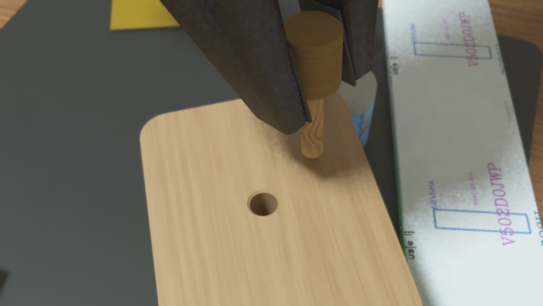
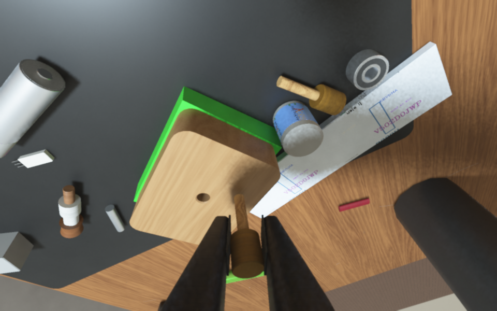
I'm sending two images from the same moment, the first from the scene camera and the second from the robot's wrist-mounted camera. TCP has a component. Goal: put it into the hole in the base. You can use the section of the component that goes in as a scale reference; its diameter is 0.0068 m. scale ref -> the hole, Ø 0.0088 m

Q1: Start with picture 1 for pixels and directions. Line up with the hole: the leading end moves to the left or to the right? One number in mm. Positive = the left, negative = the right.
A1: 16.5
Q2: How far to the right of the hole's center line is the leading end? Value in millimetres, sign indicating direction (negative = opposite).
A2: 16.5
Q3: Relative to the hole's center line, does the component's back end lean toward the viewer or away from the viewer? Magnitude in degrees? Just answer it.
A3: 3° away
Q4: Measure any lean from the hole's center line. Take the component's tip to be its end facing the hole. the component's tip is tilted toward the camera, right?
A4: yes
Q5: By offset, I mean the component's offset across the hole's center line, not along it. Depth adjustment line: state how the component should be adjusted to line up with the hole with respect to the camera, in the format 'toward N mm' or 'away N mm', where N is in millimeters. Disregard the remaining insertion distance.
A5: toward 17.2 mm
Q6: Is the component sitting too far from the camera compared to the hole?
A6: Yes
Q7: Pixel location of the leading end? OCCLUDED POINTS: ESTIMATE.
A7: (312, 150)
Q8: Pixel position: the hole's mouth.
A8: (263, 202)
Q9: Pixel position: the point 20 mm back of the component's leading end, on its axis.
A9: (312, 105)
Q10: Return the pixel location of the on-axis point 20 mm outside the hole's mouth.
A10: (258, 163)
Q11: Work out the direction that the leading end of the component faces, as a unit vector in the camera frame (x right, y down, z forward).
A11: [0.04, 0.67, 0.74]
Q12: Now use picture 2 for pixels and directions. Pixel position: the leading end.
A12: (239, 197)
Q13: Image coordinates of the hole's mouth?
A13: (203, 198)
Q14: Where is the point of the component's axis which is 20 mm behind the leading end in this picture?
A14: (242, 222)
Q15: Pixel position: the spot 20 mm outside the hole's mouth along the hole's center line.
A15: (201, 223)
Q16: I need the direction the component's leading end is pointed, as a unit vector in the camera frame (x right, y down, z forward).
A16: [-0.13, -0.61, 0.79]
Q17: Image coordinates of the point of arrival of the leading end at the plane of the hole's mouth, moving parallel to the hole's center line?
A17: (238, 194)
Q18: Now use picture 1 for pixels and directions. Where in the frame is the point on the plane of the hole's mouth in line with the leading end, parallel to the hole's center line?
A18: (312, 156)
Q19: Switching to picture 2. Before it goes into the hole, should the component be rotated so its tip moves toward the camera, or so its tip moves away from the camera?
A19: It should be rotated so its tip moves toward the camera.
